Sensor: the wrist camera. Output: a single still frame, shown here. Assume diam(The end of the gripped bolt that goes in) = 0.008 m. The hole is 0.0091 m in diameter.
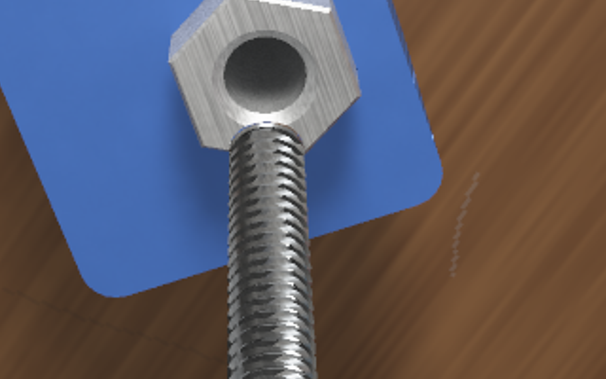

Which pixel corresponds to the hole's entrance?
(265, 80)
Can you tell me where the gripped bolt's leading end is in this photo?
(266, 146)
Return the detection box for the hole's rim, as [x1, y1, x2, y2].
[223, 41, 306, 118]
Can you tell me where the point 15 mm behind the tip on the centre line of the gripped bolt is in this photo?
(269, 259)
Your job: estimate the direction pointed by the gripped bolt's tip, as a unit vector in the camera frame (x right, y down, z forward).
[-0.02, -0.58, 0.81]
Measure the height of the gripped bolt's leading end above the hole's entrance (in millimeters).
10
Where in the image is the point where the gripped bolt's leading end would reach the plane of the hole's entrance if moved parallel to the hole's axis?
(265, 108)
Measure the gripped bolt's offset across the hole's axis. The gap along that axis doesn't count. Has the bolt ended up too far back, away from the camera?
Yes
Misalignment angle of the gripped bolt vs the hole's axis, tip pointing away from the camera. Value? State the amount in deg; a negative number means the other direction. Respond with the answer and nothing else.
-19
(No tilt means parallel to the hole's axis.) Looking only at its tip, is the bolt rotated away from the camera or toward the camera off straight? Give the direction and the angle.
Toward the camera, 19°
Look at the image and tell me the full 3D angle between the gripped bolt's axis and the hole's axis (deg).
19
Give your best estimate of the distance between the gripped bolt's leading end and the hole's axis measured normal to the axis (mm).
3
